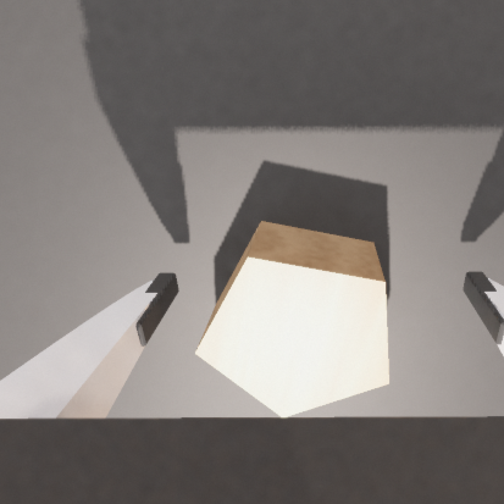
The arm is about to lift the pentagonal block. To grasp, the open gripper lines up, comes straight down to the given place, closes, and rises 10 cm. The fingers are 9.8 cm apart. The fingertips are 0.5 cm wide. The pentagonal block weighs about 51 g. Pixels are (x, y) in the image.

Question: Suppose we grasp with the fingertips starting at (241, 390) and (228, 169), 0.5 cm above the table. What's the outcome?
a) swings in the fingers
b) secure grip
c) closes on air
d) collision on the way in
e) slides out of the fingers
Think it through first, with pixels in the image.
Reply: Way in: clear.
The fingers overlap it by 2.3 cm from their tips.
They meet a corner or a slope.
That's too steep for friction to hold.
Answer: e
